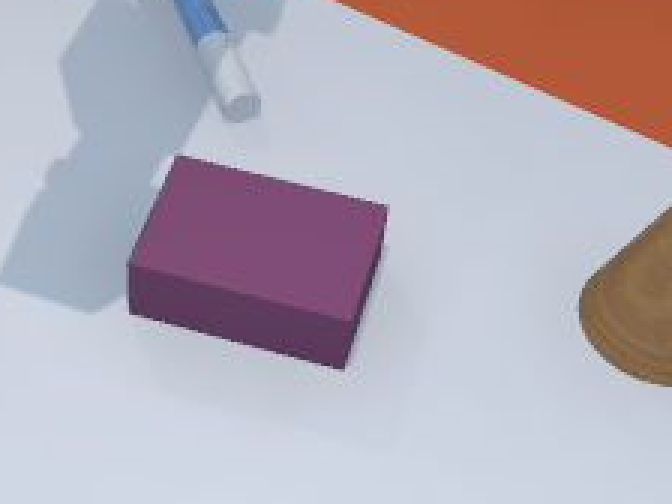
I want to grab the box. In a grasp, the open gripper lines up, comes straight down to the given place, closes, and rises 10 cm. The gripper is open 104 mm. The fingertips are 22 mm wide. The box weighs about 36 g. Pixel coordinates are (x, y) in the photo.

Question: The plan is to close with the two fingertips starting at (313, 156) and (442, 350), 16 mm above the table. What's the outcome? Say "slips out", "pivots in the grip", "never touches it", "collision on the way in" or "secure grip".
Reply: slips out
